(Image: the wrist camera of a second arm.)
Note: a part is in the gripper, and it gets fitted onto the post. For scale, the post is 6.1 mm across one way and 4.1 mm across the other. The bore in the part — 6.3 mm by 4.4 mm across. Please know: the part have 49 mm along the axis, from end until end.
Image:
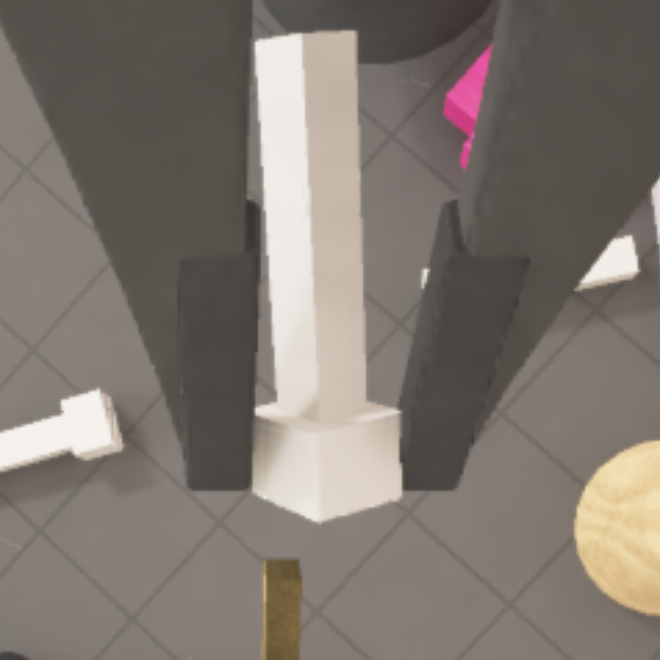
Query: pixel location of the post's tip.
(282, 569)
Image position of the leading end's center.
(325, 495)
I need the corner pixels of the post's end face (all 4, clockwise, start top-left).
(264, 559), (298, 559), (302, 579), (265, 579)
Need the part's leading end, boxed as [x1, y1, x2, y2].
[249, 471, 405, 524]
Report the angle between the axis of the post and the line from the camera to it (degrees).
68
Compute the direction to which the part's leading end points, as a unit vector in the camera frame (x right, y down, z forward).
[0.08, 0.92, 0.38]
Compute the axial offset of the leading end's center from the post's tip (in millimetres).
7.8
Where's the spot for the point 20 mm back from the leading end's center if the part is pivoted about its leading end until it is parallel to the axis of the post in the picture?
(332, 324)
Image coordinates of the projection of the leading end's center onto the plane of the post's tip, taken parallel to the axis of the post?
(323, 557)
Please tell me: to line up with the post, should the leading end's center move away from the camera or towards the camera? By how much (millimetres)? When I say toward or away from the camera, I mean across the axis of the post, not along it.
3.9 mm towards
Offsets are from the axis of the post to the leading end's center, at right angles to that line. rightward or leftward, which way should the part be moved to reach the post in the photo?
leftward
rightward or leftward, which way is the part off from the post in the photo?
rightward
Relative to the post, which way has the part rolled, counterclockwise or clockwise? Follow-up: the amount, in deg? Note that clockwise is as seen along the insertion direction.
31° counterclockwise
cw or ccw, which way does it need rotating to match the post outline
cw
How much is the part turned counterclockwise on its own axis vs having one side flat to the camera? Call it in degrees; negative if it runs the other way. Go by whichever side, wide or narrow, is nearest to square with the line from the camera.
35
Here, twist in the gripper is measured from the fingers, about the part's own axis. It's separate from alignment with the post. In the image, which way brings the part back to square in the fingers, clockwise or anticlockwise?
clockwise
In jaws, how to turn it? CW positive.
+31°
